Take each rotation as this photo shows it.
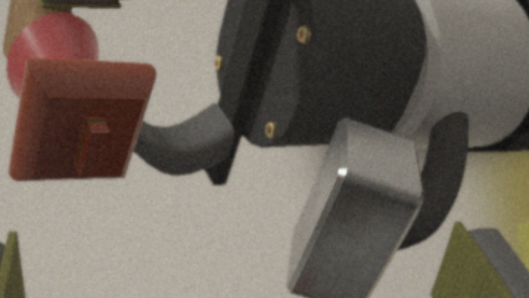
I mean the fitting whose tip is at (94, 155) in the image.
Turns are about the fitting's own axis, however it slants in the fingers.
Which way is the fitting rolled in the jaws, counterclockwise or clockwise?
clockwise
